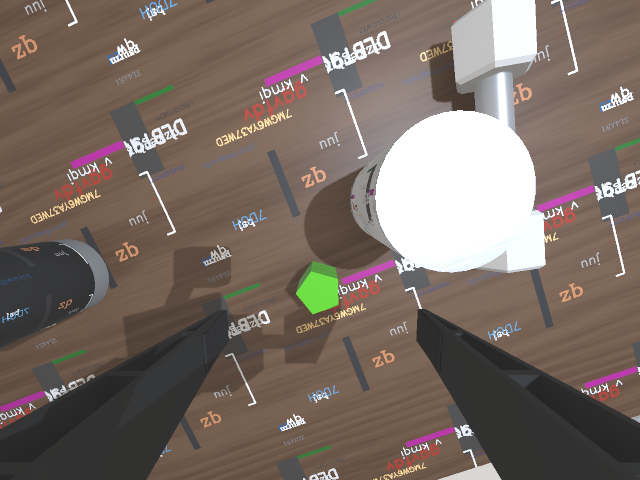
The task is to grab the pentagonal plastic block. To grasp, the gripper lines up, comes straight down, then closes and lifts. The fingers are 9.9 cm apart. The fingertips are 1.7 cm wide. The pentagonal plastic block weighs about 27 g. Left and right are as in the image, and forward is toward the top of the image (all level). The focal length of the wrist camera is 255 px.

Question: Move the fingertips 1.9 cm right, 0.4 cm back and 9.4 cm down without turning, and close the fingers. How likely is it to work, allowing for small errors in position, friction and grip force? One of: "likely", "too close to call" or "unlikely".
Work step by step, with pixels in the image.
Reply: Open fingertips: (288, 280) and (399, 280)
Their height above the table: 1.0 cm
Way in: clear.
The fingers overlap it by 2.7 cm from their tips.
Width at the pads: 3.3 cm
Once gripped, the pads press on it head-on.
Weight: about 27 g
Center of mass: (319, 285), 0.2 cm horizontally from the middle of where it's gripped
The pads can hold that.
Answer: likely

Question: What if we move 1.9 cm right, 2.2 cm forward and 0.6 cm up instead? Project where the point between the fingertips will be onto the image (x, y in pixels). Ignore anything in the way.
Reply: (361, 288)

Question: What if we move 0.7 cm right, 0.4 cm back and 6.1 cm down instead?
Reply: (330, 292)

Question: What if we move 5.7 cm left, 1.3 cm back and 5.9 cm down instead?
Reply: (247, 304)

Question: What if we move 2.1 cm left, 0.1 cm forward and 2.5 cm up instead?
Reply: (272, 349)

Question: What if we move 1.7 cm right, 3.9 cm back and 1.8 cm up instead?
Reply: (357, 419)

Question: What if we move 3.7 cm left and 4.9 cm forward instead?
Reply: (249, 233)
